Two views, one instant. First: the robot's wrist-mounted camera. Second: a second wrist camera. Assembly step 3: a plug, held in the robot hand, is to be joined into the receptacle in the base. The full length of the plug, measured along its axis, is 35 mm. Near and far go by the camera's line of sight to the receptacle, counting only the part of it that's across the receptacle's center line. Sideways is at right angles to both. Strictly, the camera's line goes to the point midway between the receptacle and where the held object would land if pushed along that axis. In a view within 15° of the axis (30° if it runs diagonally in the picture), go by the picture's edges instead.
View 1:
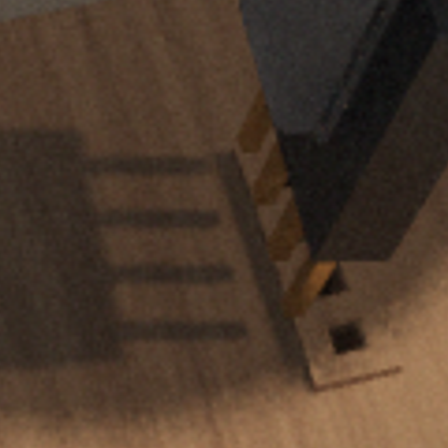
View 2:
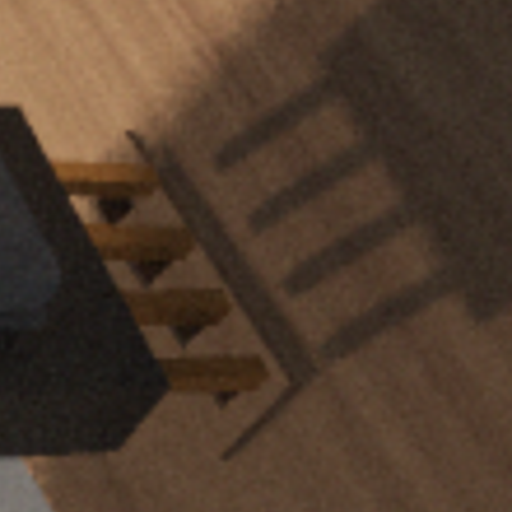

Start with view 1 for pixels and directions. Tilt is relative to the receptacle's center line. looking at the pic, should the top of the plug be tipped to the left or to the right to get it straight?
left
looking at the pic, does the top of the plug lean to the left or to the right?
right
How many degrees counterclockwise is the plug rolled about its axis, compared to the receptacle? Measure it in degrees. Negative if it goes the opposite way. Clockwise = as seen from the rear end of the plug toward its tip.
-4
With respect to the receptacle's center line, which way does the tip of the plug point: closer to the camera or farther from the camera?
Closer
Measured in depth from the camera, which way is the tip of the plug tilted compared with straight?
Toward the camera
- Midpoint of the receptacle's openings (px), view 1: (316, 251)
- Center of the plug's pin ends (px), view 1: (269, 225)
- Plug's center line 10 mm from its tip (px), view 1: (311, 146)
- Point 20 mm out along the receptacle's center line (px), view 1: (348, 96)
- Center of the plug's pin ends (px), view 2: (202, 275)
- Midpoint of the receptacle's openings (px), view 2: (167, 289)
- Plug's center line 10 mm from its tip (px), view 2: (79, 274)
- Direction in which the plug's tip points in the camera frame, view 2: [0.67, 0.00, 0.74]
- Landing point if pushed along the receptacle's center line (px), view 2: (219, 279)
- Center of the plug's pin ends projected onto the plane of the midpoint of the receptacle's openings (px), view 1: (267, 237)
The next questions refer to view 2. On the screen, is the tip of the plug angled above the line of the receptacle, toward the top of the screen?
Yes
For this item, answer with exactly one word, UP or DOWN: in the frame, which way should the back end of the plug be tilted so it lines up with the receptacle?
UP
